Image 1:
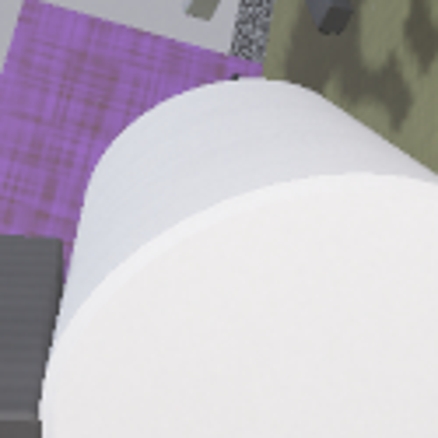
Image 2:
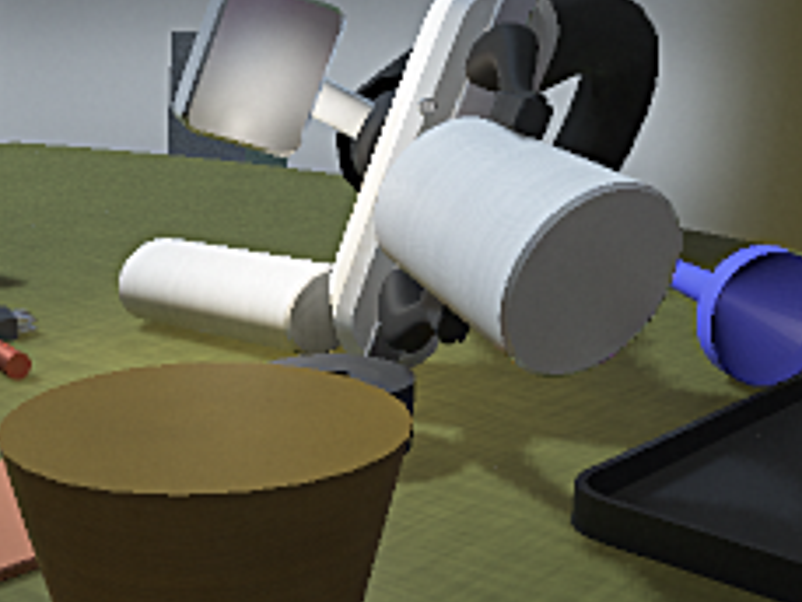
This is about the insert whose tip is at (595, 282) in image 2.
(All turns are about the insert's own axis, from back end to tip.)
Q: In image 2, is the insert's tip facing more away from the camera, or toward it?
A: toward

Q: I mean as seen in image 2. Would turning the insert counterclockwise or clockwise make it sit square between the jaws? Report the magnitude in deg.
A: counterclockwise, 22 degrees

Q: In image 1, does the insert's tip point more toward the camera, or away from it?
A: away
